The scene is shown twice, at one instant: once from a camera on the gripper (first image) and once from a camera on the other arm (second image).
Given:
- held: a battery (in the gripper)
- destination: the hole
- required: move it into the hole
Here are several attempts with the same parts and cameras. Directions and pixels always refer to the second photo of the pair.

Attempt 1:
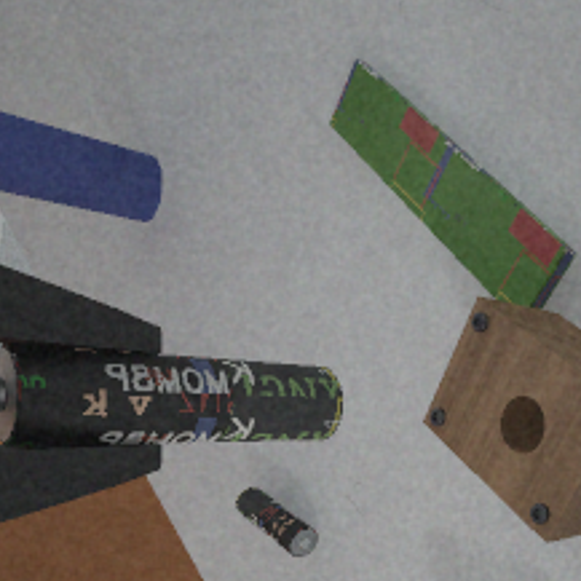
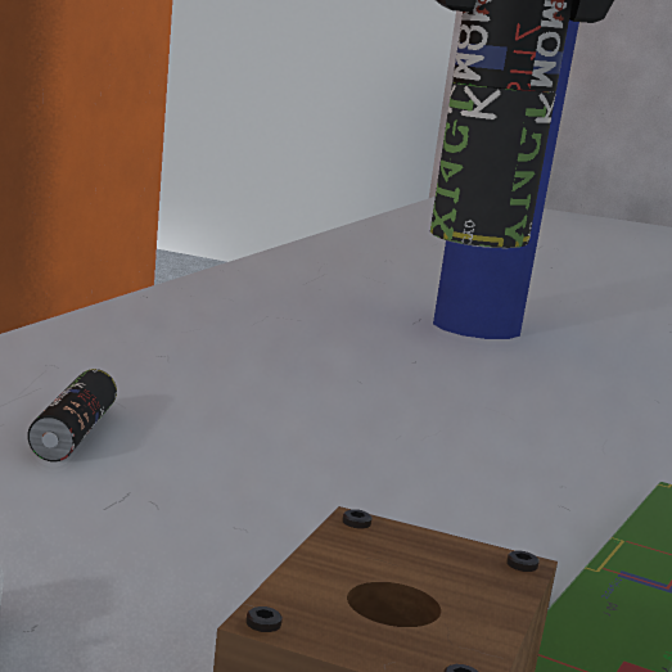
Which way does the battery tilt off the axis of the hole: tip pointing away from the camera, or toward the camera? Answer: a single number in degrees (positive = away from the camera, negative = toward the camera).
0
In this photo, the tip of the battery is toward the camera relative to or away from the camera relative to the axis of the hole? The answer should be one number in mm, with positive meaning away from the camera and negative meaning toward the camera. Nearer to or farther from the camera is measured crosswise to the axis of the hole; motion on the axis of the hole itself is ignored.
2
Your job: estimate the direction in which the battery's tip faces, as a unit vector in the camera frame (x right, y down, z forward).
[-0.08, 0.93, 0.36]

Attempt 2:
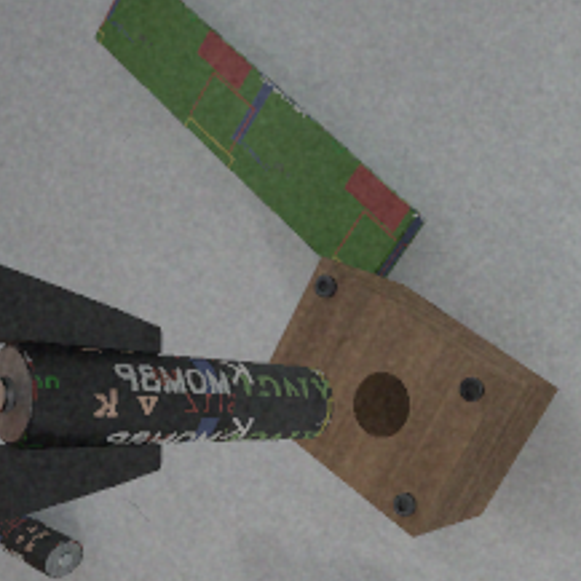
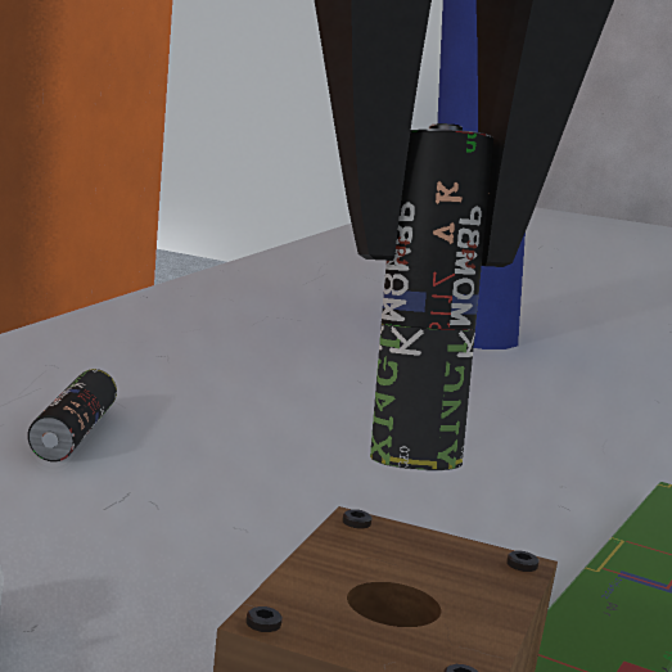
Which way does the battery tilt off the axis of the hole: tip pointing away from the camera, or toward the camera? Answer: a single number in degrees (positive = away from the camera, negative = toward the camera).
-10
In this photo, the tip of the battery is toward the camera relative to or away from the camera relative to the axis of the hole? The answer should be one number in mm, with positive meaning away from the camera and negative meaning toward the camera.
0
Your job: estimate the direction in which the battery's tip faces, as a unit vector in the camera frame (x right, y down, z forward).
[-0.06, 0.98, 0.17]

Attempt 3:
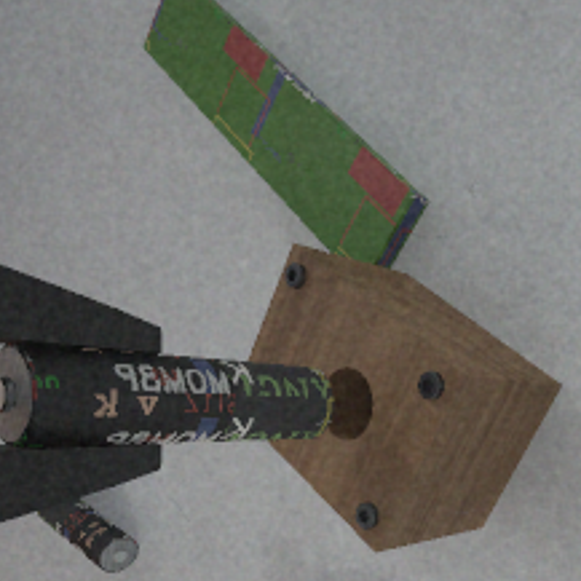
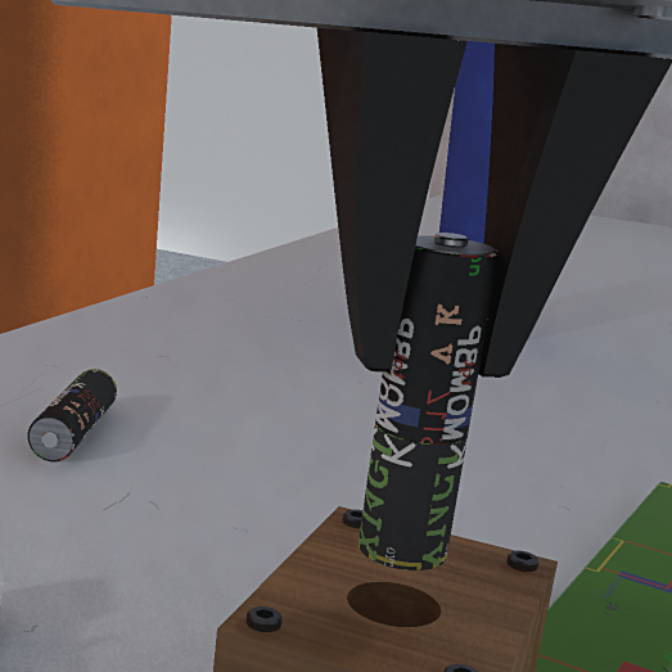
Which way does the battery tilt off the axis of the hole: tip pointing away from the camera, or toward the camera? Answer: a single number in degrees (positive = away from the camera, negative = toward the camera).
0
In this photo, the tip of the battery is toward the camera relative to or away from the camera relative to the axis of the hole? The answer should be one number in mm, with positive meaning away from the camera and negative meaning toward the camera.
0
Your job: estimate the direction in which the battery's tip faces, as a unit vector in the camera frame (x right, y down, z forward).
[-0.08, 0.93, 0.36]

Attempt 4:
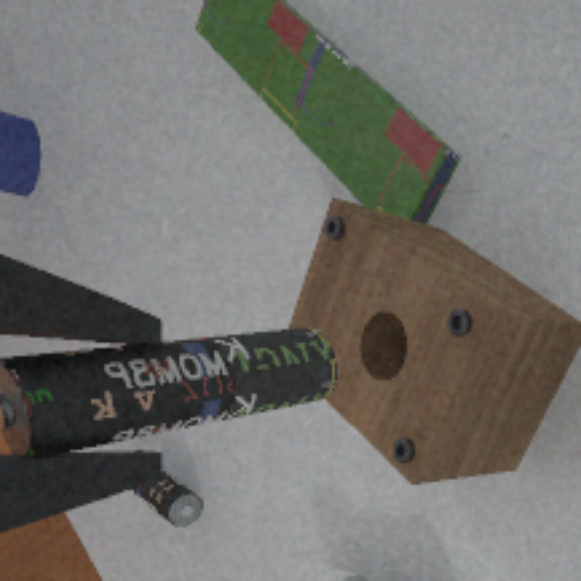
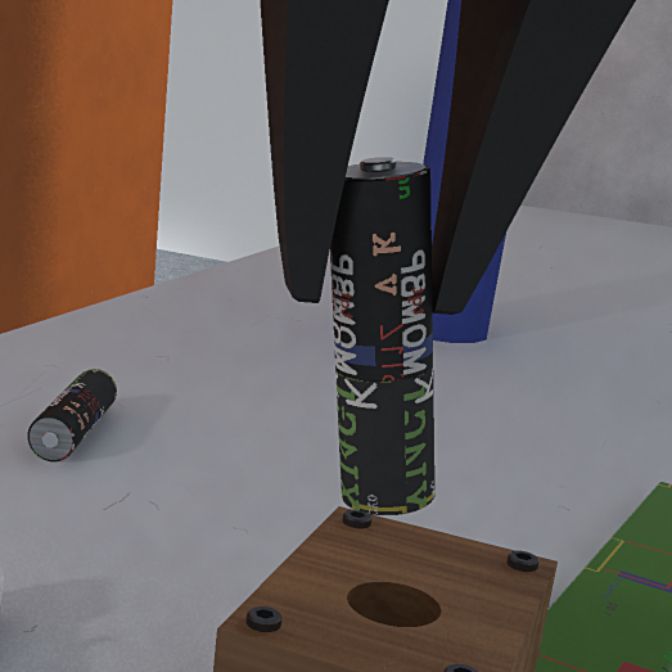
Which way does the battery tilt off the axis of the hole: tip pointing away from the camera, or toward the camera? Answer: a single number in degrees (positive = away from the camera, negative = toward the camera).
3
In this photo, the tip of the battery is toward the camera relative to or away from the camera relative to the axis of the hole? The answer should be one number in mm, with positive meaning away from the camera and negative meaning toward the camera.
-5
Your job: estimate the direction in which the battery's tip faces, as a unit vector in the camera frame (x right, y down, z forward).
[0.09, 0.92, 0.38]
